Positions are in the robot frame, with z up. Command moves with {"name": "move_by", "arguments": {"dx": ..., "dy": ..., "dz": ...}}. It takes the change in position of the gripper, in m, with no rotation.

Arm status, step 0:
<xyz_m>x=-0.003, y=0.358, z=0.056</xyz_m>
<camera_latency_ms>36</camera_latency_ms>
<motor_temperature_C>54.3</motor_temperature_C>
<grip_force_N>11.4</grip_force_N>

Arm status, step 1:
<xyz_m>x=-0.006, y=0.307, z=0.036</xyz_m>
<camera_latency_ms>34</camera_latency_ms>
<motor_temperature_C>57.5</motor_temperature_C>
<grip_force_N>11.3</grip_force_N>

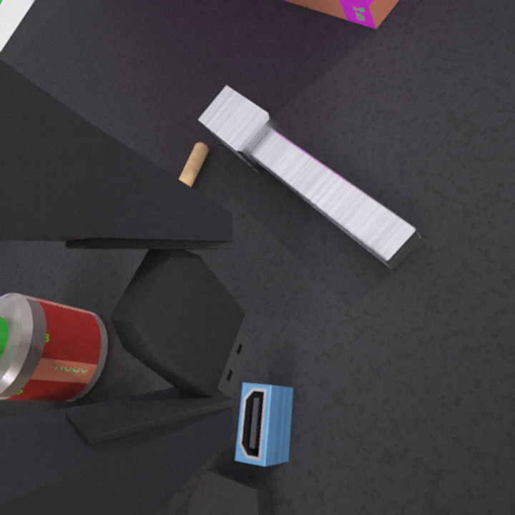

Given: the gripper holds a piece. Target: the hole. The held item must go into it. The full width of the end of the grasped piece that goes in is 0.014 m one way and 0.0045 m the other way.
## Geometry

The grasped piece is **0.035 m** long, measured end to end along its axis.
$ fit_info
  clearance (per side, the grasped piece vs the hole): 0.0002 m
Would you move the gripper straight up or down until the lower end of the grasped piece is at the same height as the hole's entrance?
{"name": "move_by", "arguments": {"dx": 0.000, "dy": 0.000, "dz": -0.010}}
